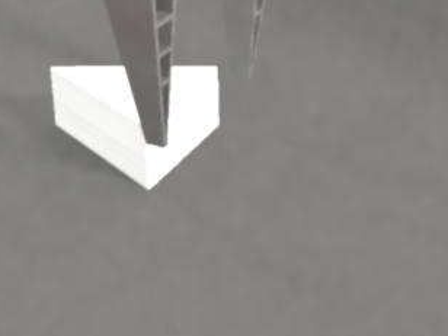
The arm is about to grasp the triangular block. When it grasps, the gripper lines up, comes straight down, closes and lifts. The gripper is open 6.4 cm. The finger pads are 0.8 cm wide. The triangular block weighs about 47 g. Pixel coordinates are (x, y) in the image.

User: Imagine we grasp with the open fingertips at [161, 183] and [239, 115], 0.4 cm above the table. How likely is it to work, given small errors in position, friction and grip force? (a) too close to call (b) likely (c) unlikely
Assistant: c
